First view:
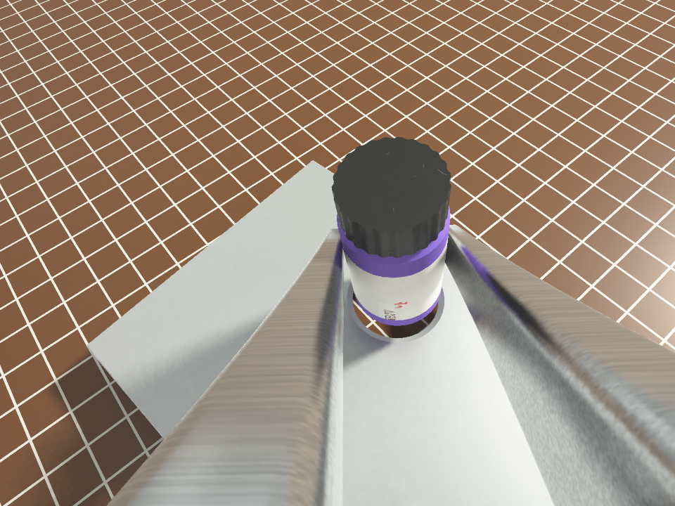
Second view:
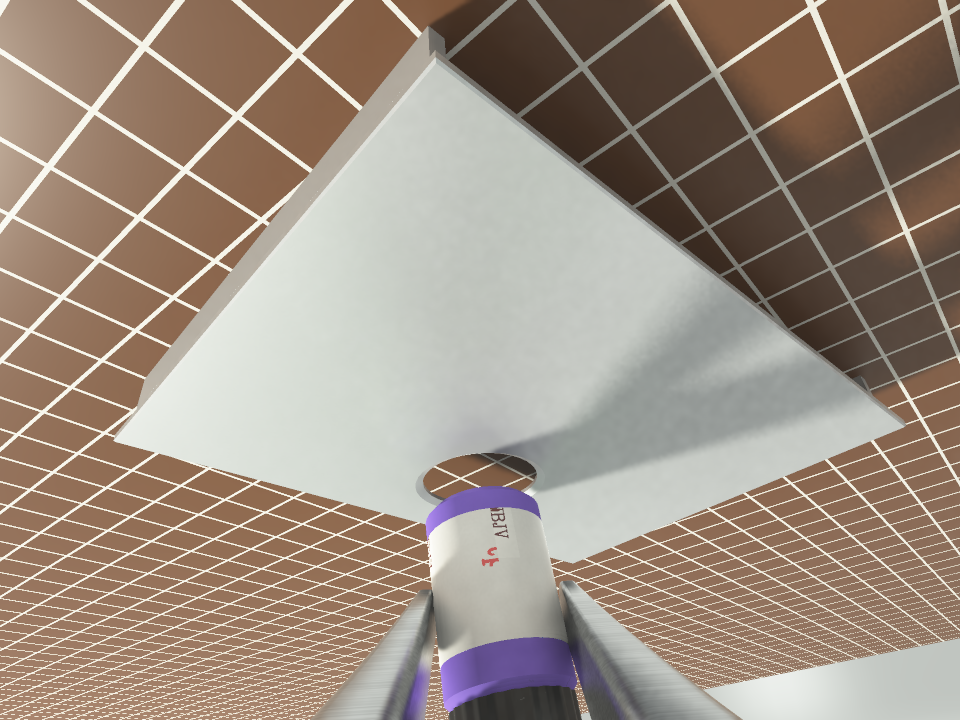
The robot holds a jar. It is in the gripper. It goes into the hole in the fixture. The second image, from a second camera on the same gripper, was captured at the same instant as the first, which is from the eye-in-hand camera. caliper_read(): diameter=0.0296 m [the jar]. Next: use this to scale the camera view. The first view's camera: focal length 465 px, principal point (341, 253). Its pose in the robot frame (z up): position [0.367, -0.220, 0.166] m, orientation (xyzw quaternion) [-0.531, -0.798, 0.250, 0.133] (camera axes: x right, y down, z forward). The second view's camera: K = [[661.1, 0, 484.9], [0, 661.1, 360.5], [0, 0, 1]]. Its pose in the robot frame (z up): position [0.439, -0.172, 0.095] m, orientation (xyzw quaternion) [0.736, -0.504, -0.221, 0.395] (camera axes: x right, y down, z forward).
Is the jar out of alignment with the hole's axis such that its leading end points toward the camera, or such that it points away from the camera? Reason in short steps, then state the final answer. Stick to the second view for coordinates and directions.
If it were straight, the jar would be seen about 66° from end-on
It's seen about 63° from end-on
Its tail end leans 66 - 63 = 3° toward the camera, so its leading end points away from the camera
=> away

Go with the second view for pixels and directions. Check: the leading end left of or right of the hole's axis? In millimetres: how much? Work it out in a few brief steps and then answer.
Leading end at (481, 510), hole at (480, 484)
Gap along the axis ≈ 7.8 mm
Pushed straight in, it lands at (479, 483)
Its miss has a component of 1.0 px left
Scale that way ≈ 3.72 px/mm
Offset = 1.0 / 3.72 = 0.3 mm
=> left, 0.3 mm

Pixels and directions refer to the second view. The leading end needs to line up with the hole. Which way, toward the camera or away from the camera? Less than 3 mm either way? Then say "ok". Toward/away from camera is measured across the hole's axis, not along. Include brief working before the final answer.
The second view: leading end at (481, 510), hole at (480, 484)
The first view: leading end at (397, 287), hole at (395, 296)
Let g be the gap along the axis, d the offset away from the second view's camera, and s the offset to the right in the second view
s ≈ -0.3 mm
In the second view it looks 6.9 mm out along the axis: 0.9 g + 0.43 d = 6.9
In the first view it looks 3.4 mm out along the axis: 0.46 g + 0.87 d - 0.15 s = 3.4
Solving: g = 7.8 mm, d = -0.3 mm
=> ok
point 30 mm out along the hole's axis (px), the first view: (399, 251)
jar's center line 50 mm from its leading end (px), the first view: (391, 202)
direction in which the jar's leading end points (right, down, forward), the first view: [0.13, 0.49, 0.86]
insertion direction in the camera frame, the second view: [-0.07, -0.80, 0.59]
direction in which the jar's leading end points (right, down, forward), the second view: [-0.15, -0.76, 0.63]
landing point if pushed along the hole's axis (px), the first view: (396, 297)
